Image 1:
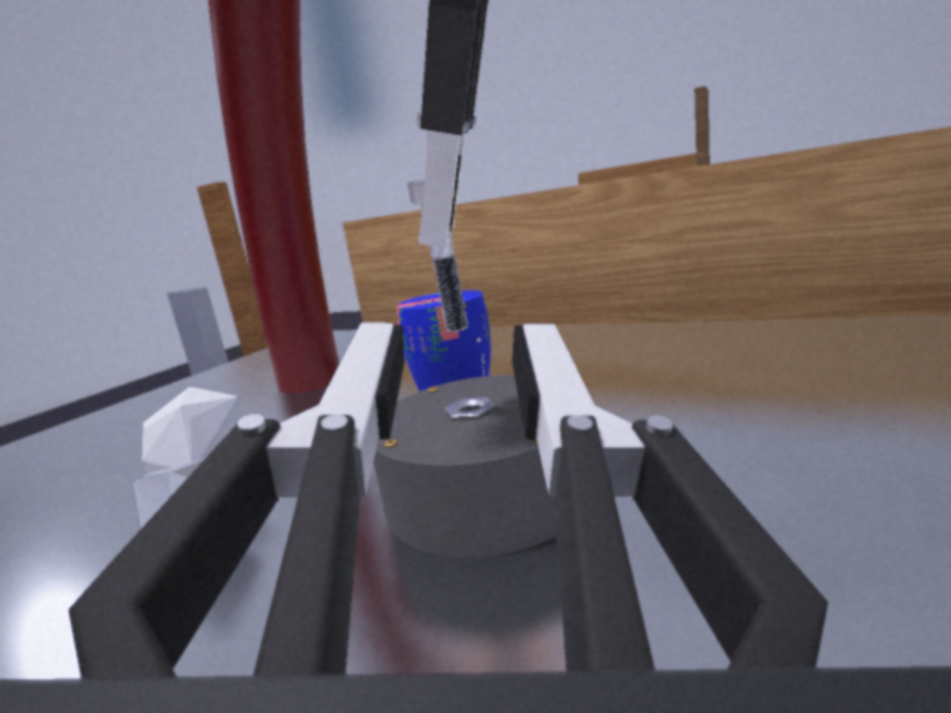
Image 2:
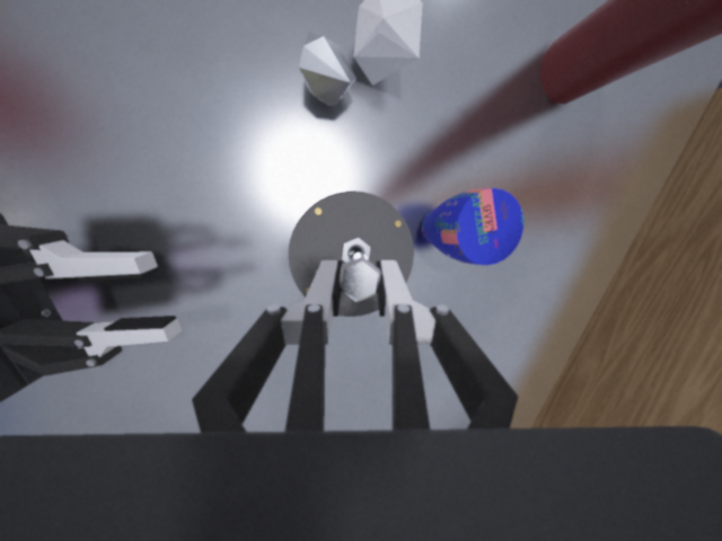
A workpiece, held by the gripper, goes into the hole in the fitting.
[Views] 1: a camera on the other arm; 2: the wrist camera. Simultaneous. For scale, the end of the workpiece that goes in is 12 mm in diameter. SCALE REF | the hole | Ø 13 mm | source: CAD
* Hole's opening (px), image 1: [469, 405]
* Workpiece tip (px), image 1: [457, 327]
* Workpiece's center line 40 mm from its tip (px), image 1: [442, 252]
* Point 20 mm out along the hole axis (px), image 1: [464, 371]
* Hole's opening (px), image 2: [356, 253]
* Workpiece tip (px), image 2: [359, 260]
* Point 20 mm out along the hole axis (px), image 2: [360, 255]
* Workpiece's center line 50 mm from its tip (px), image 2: [359, 271]
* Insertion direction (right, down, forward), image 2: [-0.20, -0.19, 0.96]
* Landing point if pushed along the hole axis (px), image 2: [351, 253]
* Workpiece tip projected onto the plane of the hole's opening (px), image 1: [469, 409]
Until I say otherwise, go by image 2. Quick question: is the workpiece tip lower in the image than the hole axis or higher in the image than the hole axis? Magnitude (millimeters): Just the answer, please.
Lower, 0.4 mm
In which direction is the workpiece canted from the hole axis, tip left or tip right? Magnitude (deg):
Right, 10°
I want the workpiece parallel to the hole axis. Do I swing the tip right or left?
Left
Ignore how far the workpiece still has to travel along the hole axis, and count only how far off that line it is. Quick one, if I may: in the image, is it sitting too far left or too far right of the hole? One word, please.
left
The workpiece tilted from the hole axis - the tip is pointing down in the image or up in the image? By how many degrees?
0°
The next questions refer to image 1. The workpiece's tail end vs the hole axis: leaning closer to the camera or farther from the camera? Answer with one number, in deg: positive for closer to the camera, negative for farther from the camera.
+10
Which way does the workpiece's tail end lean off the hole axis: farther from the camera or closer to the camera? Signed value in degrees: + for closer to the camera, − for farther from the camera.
+10
